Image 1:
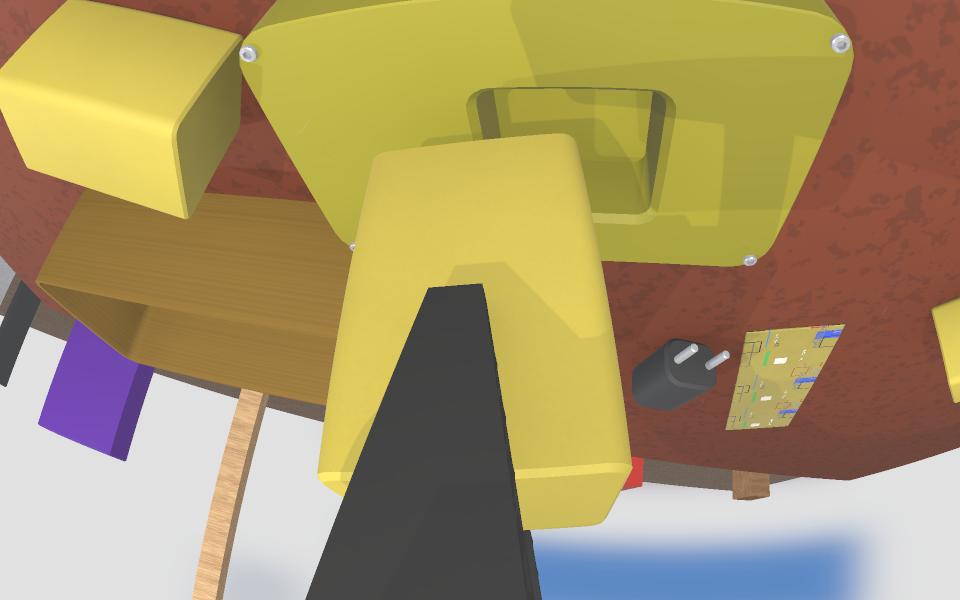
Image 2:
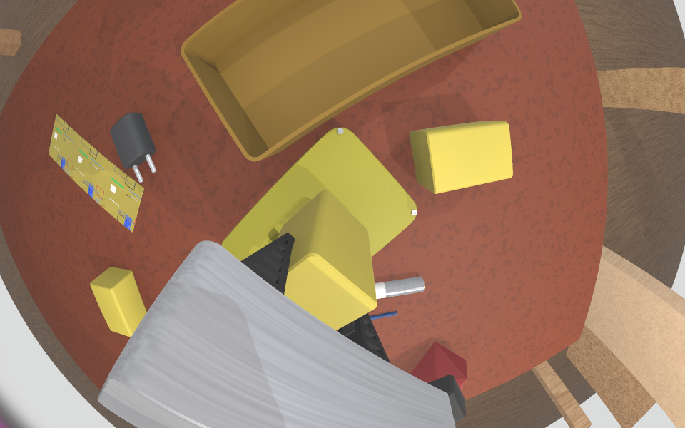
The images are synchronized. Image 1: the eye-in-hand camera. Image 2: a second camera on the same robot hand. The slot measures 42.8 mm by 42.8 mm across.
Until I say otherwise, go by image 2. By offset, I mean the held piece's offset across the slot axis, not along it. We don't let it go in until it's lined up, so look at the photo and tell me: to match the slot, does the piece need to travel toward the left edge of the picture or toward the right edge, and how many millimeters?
Toward the left edge, 12 mm
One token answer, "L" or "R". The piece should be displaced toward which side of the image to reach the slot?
L
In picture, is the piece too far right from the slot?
Yes
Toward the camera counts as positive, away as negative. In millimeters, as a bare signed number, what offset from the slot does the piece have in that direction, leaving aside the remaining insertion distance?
15
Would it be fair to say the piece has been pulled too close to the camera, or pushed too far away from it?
pulled
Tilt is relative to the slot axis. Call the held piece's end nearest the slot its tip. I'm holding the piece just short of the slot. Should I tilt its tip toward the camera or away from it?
Away from the camera.
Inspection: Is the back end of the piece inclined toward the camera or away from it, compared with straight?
The back end is inclined 10° away from the camera.
